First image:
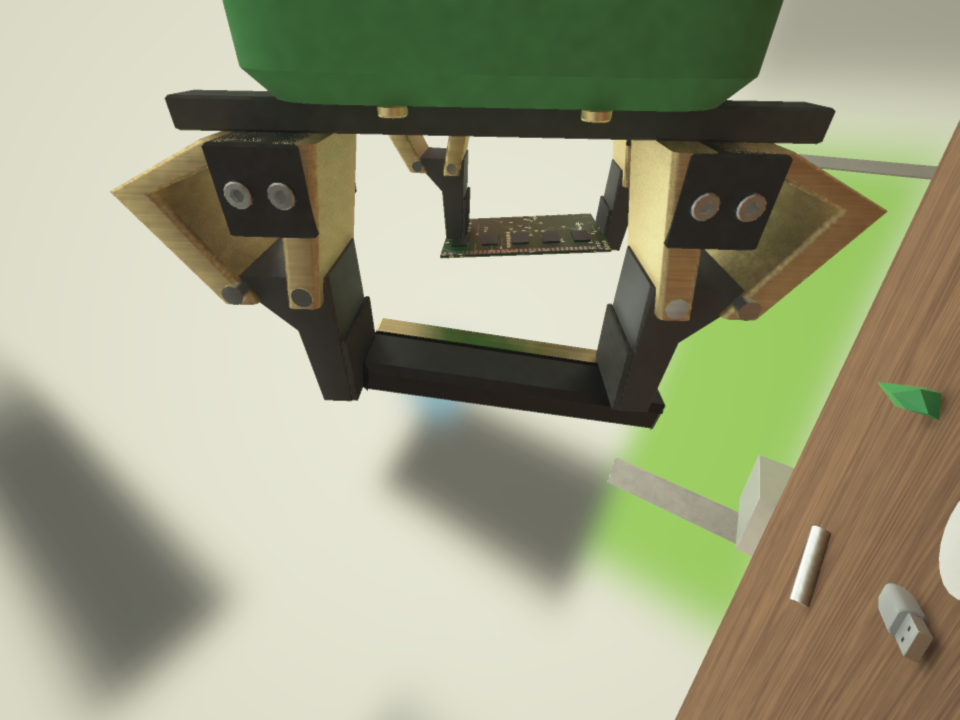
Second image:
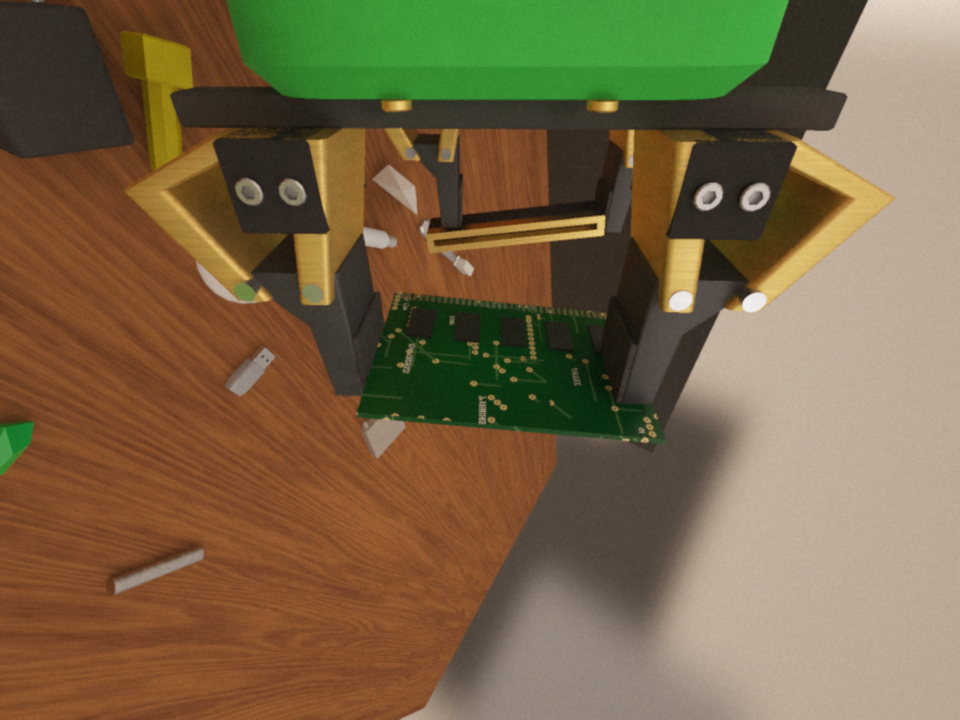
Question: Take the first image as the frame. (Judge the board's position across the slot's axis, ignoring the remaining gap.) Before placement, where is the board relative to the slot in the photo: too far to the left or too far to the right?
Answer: It's too far to the right.
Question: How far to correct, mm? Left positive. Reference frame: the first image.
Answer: 8 mm
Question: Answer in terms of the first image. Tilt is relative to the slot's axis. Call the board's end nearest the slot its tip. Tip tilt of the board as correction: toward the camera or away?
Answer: As correction, the tip should be tilted 2.7° away from the camera.
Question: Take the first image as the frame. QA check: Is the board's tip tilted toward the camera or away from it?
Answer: The tip is tilted 2.7° toward the camera.
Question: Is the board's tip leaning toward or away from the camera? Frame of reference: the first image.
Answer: It's leaning toward the camera.
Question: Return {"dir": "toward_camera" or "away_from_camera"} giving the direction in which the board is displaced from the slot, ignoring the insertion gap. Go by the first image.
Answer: {"dir": "toward_camera"}
